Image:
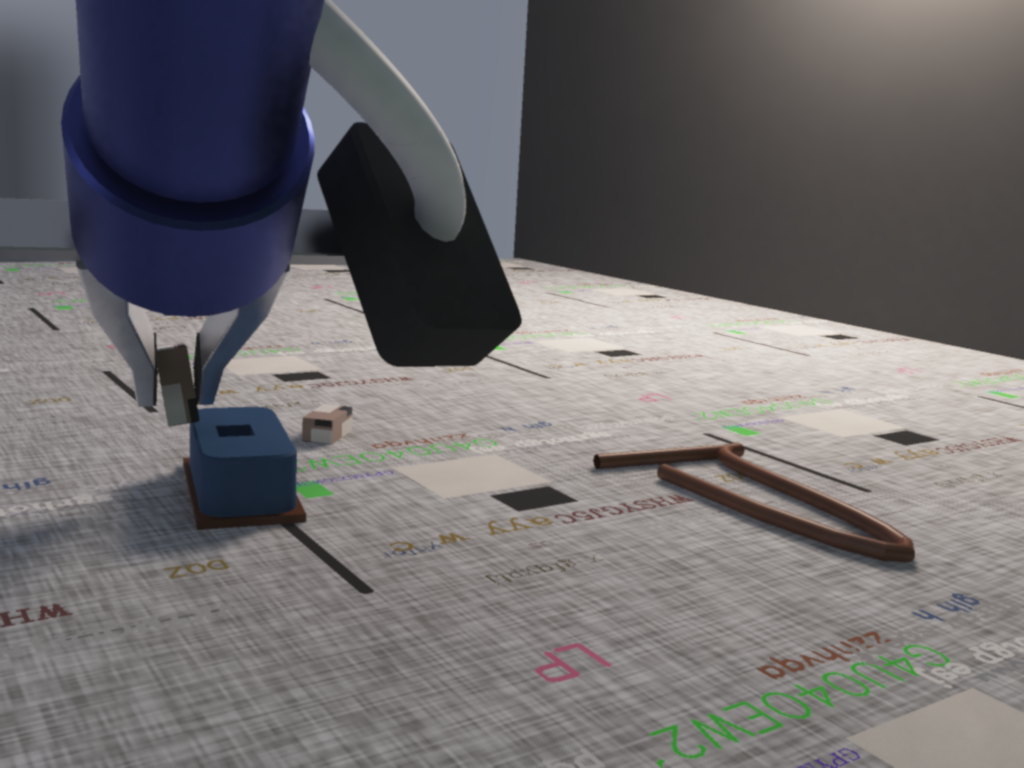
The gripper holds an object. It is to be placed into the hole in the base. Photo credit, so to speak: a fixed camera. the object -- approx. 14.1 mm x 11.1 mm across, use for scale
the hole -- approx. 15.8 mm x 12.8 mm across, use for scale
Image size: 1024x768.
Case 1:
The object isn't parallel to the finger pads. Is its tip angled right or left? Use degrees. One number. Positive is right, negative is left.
8

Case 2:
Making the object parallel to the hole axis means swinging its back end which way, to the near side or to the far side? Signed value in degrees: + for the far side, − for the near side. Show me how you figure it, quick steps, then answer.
Tip at [183, 421]
20 mm back along its center line: [173, 368]
If it were straight, that would be at [182, 368]
The difference has a component of 1.3 px to the far side
At about 0.58 px/mm, that's 1.3 / 0.58 = 2.2 mm
Its back end leans asin(2.2 / 20) = 6° that way, so its tip points to the near side
So: -6

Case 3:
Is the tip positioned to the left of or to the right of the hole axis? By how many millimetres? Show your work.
Tip at [183, 421], hole at [235, 430]
Gap along the axis ≈ 3.6 mm
Pushed straight in, it lands at [183, 431]
Its miss has a component of 51.6 px left
Scale that way ≈ 2.83 px/mm
Offset = 51.6 / 2.83 = 18.2 mm
So: left, 18.2 mm

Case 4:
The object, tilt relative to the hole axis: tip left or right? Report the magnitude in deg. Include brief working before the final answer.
Tip at [183, 421]
20 mm back along its center line: [173, 368]
If it were straight, that would be at [182, 368]
The difference has a component of 9.0 px left
At about 2.9 px/mm, that's 9.0 / 2.9 = 3.1 mm
Its back end leans asin(3.1 / 20) = 9° that way, so its tip points right
So: right, 9 degrees
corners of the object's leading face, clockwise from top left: [168, 421], [196, 417], [198, 421], [170, 426]
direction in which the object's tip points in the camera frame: [0.12, 0.98, 0.15]
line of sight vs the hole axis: 75 degrees
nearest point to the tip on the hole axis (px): [234, 421]
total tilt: 11 degrees
